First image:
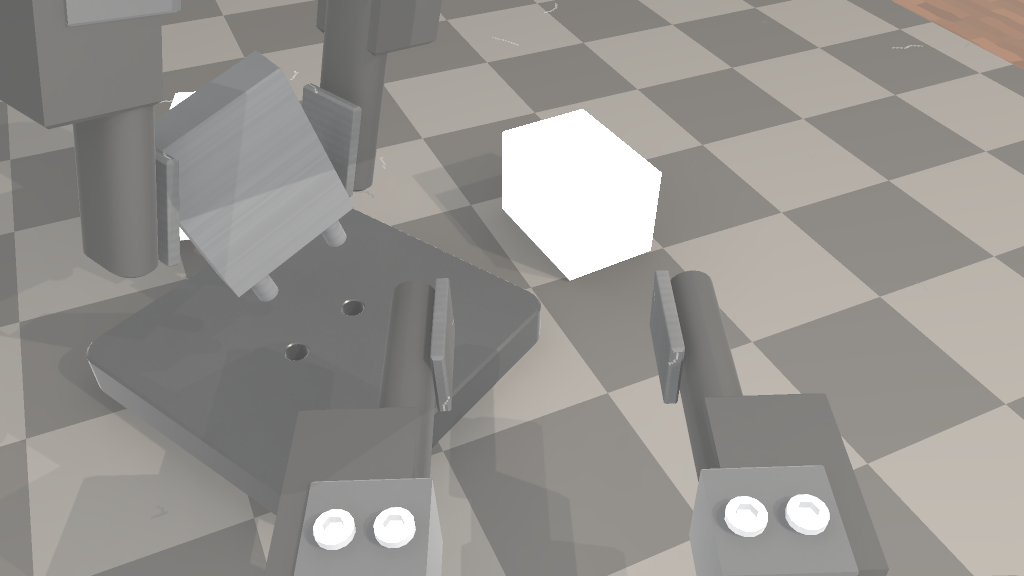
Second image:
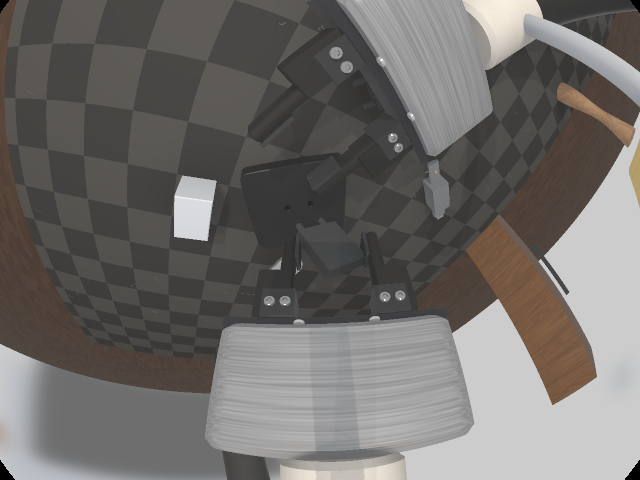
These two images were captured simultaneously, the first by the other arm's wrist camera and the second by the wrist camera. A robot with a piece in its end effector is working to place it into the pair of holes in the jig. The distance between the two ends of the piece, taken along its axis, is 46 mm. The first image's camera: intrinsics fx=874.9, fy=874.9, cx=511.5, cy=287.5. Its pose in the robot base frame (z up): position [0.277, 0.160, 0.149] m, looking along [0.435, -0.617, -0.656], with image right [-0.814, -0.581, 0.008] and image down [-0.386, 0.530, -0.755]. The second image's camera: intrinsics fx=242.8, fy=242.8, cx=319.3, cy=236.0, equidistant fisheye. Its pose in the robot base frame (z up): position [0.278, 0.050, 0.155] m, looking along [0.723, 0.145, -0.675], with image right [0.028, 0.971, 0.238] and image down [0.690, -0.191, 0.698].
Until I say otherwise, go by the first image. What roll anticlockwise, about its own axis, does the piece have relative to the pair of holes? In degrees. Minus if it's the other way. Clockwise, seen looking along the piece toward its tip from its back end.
-14
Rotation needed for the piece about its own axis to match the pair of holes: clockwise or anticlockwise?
anticlockwise
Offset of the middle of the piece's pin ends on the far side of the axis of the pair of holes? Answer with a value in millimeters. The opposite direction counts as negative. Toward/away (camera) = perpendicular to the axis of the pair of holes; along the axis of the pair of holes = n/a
-3
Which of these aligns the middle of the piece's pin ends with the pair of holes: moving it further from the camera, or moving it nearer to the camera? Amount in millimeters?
further, 3 mm
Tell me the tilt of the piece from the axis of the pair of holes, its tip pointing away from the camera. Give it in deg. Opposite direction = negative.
10
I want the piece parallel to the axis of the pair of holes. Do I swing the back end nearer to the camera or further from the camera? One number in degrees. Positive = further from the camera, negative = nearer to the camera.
10
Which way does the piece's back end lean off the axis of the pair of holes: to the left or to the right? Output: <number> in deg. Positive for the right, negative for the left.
-15
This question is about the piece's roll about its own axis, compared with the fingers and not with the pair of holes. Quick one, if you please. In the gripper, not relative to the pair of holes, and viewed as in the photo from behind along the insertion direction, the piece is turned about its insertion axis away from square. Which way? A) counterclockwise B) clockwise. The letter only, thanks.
B
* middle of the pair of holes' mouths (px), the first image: [325, 328]
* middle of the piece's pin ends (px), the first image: [304, 267]
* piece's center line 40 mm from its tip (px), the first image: [215, 130]
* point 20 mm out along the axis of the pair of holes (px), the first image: [313, 261]
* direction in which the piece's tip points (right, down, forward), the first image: [0.20, 0.57, 0.80]
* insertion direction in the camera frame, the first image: [-0.01, 0.75, 0.66]
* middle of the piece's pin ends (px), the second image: [309, 222]
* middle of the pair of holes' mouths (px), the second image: [299, 206]
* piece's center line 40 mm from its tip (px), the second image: [342, 261]
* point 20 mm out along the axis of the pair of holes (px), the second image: [304, 223]
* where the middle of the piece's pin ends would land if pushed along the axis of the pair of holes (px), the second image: [303, 203]
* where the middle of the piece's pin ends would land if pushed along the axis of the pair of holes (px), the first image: [318, 340]
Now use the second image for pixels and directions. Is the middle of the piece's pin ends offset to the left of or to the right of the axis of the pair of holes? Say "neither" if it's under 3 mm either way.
right
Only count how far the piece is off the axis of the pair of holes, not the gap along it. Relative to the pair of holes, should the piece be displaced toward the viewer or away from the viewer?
Away from the viewer
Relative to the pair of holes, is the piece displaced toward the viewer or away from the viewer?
Toward the viewer
